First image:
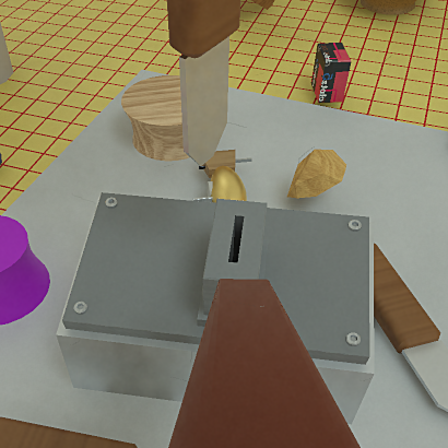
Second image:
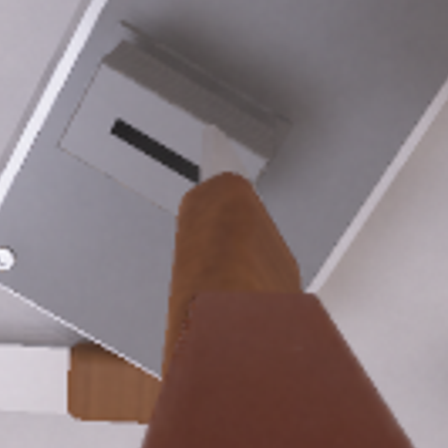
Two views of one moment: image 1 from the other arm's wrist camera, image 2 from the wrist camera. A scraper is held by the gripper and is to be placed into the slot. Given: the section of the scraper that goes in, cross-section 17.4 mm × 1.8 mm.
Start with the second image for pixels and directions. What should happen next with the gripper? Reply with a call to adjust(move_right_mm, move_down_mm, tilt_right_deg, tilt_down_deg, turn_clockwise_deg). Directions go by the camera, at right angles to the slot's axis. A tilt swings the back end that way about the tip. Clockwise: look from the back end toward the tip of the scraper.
adjust(-14.5, 4.3, -5, -2, -30)

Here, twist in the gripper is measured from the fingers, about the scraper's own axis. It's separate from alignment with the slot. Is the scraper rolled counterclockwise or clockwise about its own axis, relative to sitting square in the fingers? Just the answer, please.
counterclockwise

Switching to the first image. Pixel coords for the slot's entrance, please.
(236, 238)

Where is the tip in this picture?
(206, 160)

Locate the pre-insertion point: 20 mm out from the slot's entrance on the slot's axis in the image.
(238, 193)

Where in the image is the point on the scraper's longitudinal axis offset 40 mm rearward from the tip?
(204, 17)

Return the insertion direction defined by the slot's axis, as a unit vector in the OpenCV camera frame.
[0.04, 0.49, 0.87]

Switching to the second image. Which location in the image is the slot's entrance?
(161, 153)

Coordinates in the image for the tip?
(238, 161)

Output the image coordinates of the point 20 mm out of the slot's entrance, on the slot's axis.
(143, 184)

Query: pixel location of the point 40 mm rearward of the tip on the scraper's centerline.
(239, 253)

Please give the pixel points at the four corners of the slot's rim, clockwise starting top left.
(117, 117), (212, 174), (204, 189), (109, 132)

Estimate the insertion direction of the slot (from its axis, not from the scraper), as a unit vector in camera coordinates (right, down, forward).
[0.17, -0.43, 0.89]

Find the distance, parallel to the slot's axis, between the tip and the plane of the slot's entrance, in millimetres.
21 mm

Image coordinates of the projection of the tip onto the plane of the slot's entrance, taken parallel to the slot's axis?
(249, 131)

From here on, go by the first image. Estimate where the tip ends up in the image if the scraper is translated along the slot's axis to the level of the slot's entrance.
(206, 209)

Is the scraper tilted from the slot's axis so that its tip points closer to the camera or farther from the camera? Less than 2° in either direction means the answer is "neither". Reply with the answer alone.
closer

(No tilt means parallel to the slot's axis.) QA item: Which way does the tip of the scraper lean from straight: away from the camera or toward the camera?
The tip leans 6° toward the camera.

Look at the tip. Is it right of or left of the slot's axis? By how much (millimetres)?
left, 10 mm

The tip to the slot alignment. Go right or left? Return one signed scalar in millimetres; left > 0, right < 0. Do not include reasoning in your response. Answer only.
-10
